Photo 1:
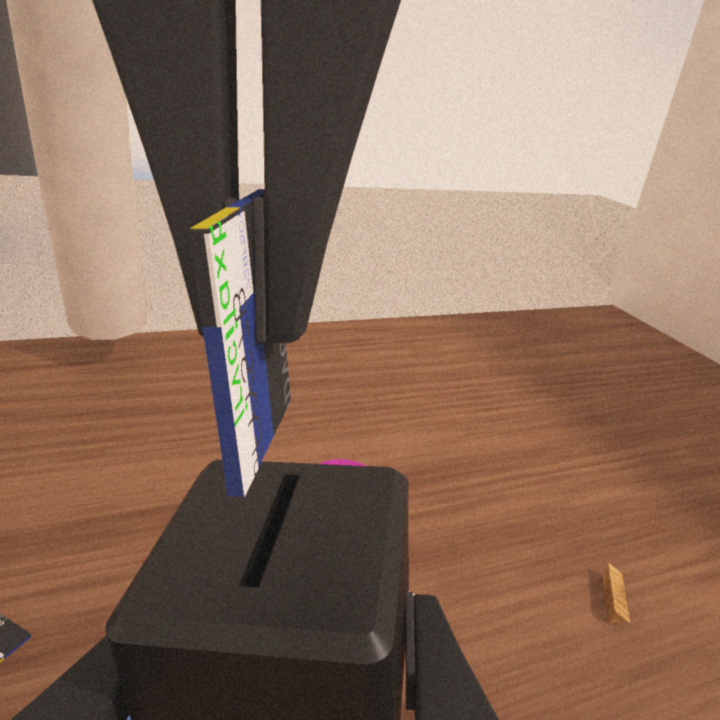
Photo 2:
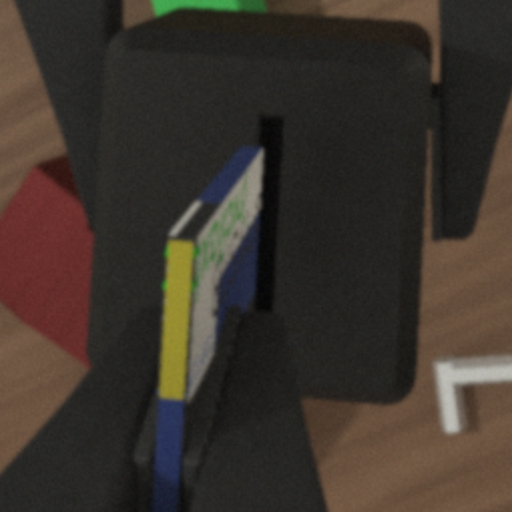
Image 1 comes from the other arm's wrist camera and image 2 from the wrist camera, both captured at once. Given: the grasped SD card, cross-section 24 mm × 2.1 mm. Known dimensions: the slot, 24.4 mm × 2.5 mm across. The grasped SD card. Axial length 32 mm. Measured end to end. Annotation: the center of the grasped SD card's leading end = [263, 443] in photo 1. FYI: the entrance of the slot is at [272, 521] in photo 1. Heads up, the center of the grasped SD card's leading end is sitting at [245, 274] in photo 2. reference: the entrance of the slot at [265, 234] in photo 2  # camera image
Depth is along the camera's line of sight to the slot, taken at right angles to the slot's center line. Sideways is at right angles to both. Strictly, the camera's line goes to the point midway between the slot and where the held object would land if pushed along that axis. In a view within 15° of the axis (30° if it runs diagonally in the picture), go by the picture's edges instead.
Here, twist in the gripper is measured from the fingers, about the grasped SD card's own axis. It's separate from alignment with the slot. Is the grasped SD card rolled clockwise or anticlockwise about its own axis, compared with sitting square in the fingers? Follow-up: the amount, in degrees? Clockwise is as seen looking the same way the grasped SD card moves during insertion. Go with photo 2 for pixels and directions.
1° clockwise
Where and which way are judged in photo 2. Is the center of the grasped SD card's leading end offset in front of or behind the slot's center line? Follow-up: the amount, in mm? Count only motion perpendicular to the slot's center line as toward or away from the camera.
0.2 mm behind
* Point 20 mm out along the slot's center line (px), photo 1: [258, 400]
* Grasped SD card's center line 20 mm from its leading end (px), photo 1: [247, 304]
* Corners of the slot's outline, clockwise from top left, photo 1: [284, 472], [299, 473], [257, 585], [238, 583]
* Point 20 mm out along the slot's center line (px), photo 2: [233, 295]
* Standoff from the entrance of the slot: 13.3 mm
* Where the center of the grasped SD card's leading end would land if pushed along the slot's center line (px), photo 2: [264, 236]
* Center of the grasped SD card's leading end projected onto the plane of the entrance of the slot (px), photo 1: [272, 521]
